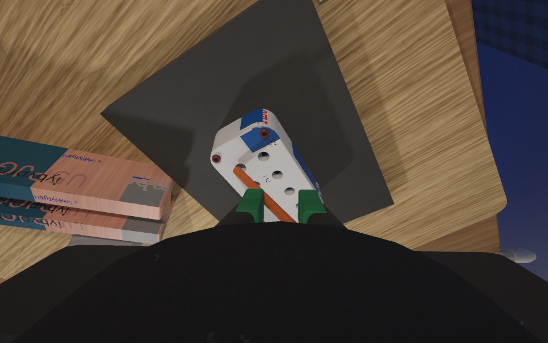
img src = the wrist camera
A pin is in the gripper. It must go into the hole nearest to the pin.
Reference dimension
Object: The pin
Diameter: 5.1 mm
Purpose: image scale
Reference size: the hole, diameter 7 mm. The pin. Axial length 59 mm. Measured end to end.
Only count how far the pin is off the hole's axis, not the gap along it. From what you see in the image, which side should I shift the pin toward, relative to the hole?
The right
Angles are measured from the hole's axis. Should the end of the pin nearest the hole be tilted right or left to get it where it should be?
right
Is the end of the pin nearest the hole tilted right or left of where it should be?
left
